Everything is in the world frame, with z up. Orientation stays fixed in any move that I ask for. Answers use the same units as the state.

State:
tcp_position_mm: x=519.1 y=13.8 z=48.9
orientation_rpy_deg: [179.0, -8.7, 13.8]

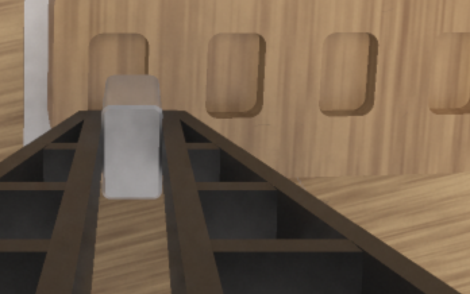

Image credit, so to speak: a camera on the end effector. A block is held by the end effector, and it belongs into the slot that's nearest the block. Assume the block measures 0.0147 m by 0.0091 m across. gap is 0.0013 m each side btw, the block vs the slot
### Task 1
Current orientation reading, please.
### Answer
[179.0, -8.7, 13.8]
